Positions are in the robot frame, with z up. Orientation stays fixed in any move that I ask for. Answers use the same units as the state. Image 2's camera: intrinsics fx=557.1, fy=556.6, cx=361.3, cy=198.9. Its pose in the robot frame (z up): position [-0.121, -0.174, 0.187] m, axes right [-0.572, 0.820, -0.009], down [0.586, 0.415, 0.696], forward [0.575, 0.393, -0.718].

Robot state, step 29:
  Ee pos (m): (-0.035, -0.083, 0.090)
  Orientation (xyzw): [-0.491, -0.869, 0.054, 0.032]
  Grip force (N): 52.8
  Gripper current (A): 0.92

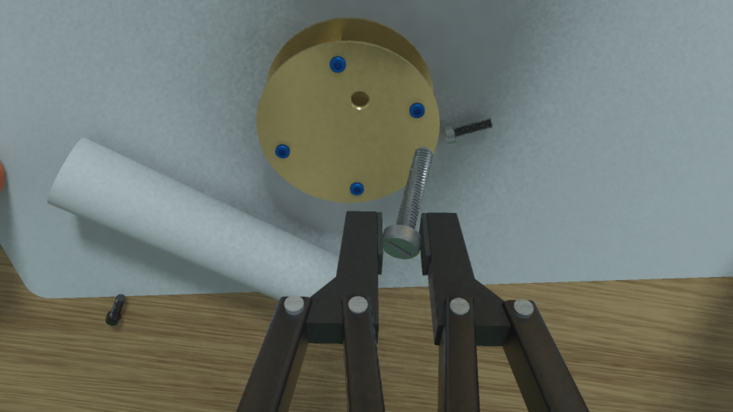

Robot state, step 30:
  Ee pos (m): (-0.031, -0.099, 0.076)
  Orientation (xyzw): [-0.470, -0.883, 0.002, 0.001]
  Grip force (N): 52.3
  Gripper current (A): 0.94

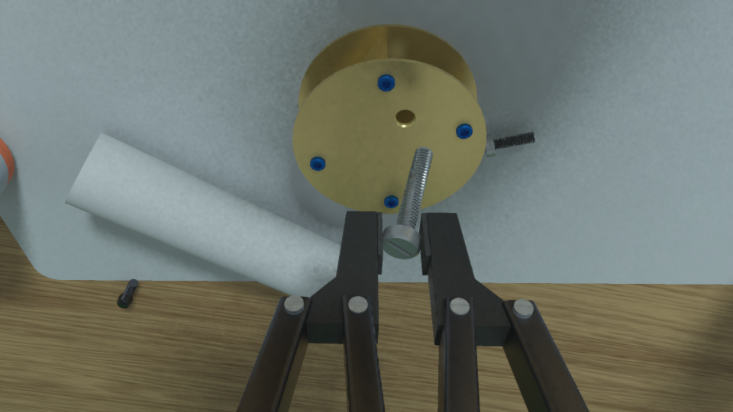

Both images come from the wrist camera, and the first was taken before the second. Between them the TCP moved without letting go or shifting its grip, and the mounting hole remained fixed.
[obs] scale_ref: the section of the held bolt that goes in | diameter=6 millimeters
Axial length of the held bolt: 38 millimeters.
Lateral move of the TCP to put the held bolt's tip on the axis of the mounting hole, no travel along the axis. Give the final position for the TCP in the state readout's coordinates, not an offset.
(-0.027, -0.102, 0.076)
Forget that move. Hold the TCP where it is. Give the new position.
(-0.031, -0.099, 0.076)
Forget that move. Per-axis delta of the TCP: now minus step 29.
(0.004, -0.016, -0.014)
